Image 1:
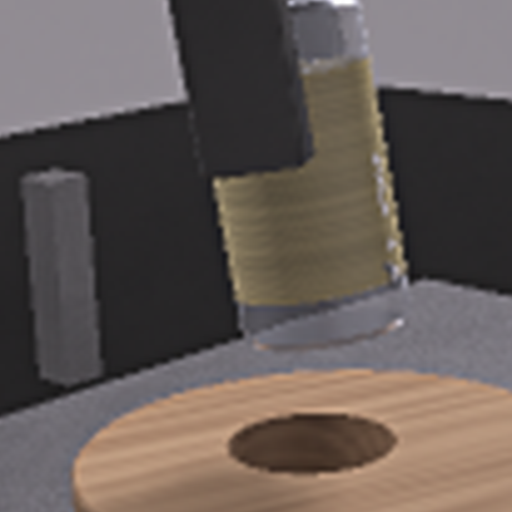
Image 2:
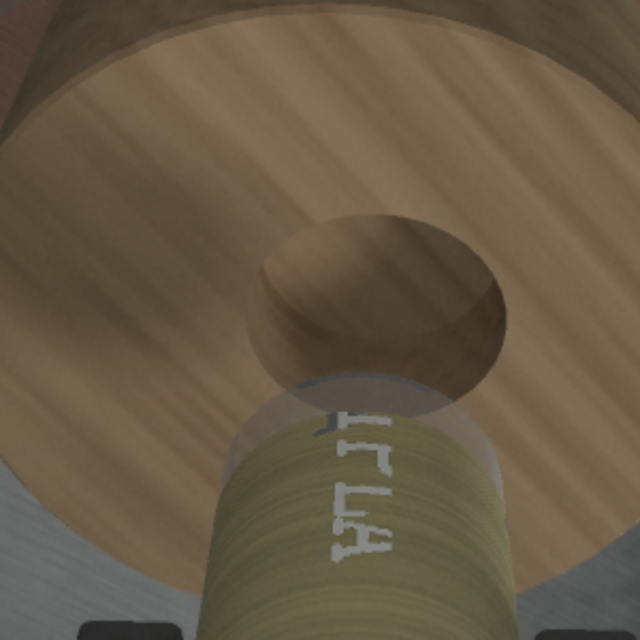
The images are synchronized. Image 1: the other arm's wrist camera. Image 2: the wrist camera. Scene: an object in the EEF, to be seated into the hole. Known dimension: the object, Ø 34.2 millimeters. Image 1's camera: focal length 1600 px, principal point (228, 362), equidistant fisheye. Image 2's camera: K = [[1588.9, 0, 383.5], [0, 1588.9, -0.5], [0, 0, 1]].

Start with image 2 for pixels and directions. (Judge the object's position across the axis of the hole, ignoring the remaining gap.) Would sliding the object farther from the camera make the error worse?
Yes
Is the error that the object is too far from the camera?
Yes
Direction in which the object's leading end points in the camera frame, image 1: [0.18, 0.95, 0.25]
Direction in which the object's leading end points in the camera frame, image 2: [0.00, -0.34, 0.94]
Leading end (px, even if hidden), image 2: (361, 482)
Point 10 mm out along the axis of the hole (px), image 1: (309, 397)
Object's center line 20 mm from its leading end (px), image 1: (311, 233)
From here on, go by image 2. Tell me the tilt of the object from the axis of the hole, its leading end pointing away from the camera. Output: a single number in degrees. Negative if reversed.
8.1
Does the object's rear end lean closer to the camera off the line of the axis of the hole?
Yes
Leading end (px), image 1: (328, 329)
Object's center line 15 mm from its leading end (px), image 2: (359, 565)
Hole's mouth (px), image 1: (311, 442)
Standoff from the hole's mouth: 25 mm
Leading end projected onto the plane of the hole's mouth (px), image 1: (332, 444)
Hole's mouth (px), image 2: (375, 321)
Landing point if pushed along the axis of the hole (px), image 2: (369, 347)
